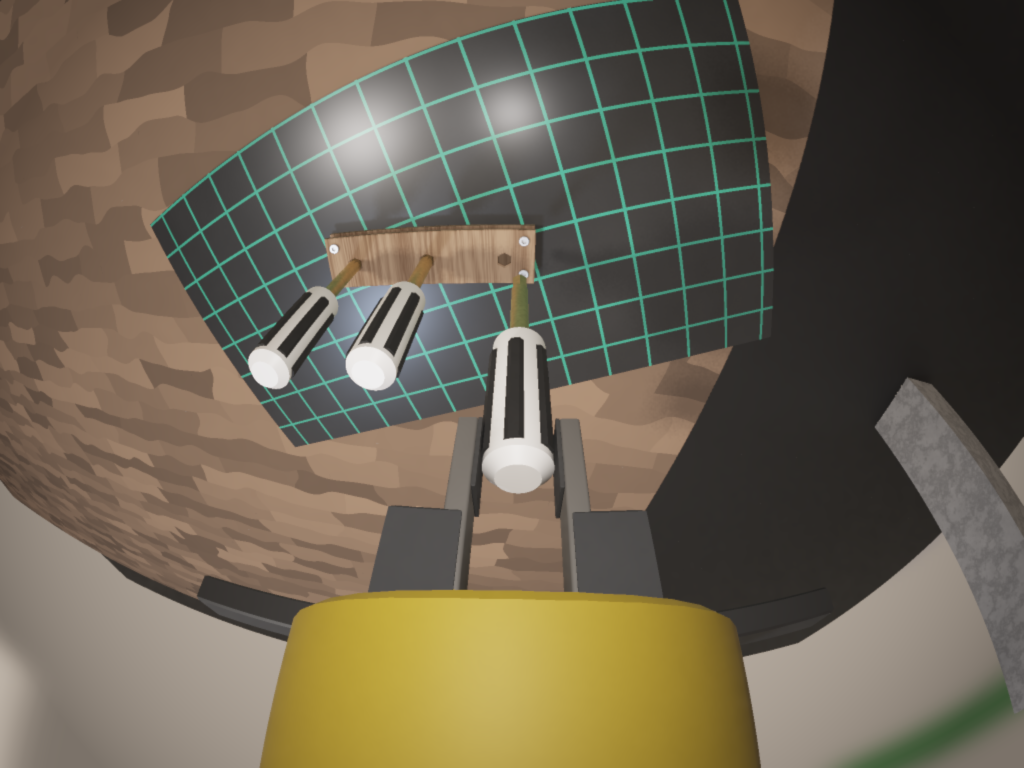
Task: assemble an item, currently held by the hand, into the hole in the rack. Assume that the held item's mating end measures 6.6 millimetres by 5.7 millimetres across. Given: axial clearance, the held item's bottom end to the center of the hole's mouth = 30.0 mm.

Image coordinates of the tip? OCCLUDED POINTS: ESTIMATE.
(519, 280)
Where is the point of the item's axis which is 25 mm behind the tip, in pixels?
(519, 307)
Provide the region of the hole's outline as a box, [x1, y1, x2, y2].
[498, 253, 510, 266]
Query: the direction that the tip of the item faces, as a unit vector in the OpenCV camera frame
[0.02, -0.63, 0.77]
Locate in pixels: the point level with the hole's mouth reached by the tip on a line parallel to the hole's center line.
(519, 257)
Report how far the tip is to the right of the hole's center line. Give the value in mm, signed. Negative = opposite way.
+7.4
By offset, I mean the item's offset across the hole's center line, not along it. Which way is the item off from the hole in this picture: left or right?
right
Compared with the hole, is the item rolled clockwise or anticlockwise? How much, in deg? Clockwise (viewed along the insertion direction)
0°
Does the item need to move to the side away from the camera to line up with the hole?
Yes
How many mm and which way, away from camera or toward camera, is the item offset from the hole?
2.0 mm toward the camera.
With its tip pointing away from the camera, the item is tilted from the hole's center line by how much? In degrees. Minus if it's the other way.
-1
